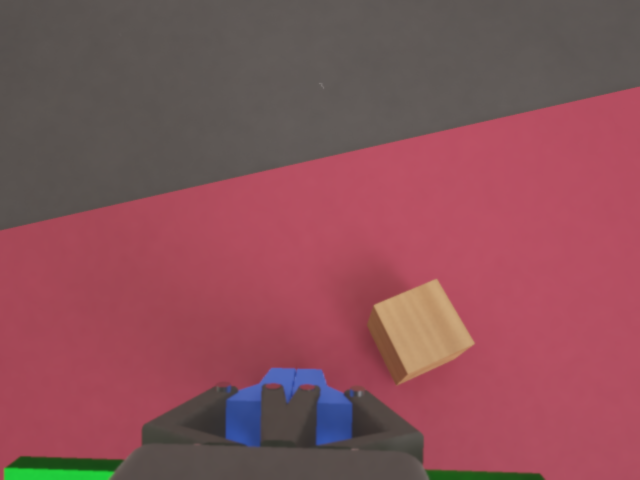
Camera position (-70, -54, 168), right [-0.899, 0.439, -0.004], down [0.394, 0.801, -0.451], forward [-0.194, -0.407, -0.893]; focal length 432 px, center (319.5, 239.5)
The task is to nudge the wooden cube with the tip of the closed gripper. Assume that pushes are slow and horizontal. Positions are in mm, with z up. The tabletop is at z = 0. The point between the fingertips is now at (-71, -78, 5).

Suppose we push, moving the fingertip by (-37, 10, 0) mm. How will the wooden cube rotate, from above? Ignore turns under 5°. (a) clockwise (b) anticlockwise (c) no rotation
b
